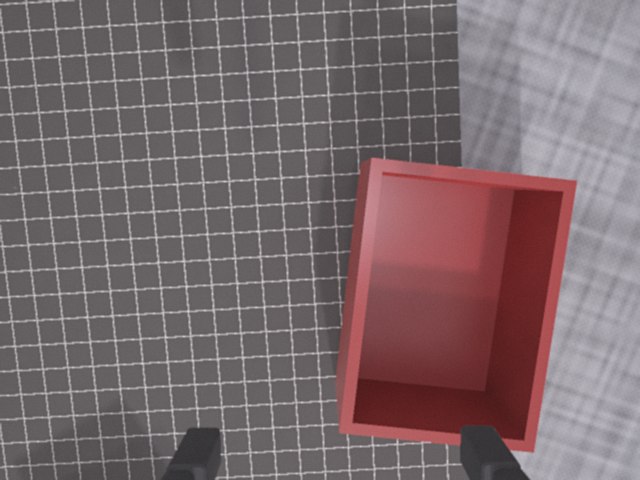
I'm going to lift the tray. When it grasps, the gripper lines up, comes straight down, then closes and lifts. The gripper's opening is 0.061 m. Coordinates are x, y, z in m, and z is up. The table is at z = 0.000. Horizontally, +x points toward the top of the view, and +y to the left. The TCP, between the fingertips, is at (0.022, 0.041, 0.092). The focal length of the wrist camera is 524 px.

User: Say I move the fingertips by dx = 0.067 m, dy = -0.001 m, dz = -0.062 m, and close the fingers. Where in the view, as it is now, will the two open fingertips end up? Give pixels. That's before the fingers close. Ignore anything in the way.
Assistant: (253, 181) and (422, 180)

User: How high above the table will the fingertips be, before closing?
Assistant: 0.030 m

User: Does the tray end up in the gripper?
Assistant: No.
